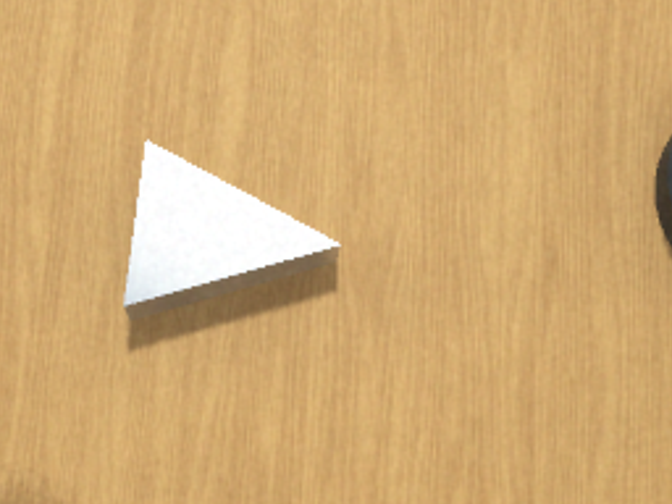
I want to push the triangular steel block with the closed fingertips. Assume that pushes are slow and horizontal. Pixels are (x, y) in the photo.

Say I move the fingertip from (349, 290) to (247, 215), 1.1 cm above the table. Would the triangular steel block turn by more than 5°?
Yes.
